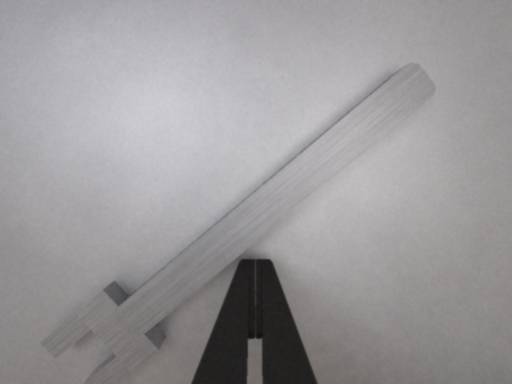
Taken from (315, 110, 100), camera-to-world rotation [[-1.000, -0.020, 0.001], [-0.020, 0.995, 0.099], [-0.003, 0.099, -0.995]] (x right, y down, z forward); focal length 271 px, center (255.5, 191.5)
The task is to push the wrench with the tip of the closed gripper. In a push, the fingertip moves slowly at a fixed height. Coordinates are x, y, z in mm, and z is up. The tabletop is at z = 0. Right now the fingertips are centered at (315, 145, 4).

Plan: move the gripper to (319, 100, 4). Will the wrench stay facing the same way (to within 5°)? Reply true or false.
false

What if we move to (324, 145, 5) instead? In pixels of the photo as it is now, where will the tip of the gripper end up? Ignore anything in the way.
(231, 262)

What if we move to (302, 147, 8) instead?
(293, 270)

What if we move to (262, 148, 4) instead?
(398, 271)
